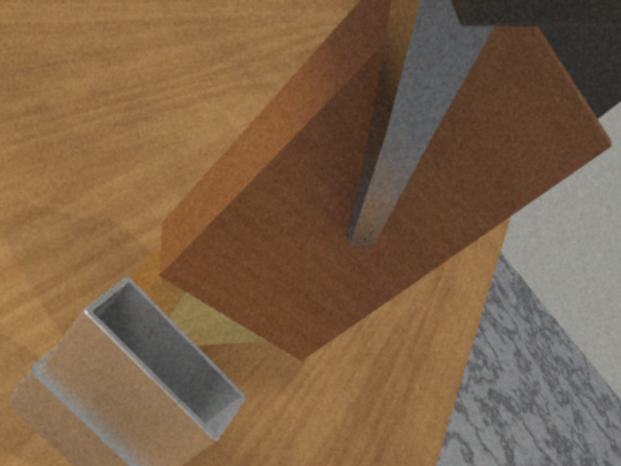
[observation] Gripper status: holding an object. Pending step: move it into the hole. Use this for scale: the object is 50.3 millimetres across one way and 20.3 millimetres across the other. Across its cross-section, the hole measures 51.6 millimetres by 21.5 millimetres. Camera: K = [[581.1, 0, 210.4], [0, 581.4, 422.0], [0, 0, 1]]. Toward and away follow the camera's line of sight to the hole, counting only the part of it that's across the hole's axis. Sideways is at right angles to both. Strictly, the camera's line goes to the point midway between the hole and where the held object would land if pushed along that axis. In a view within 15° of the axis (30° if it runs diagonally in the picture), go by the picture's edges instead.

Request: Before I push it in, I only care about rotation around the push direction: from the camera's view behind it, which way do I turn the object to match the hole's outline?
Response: Clockwise
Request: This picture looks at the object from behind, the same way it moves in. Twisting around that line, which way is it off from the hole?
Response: Counterclockwise.
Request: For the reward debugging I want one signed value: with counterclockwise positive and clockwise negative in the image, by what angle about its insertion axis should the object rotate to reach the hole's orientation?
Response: -30°
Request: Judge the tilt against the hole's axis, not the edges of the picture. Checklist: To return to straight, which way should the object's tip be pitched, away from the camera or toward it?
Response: The tip should be pitched 4° away from the camera.
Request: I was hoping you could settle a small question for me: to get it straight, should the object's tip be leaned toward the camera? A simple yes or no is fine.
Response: No
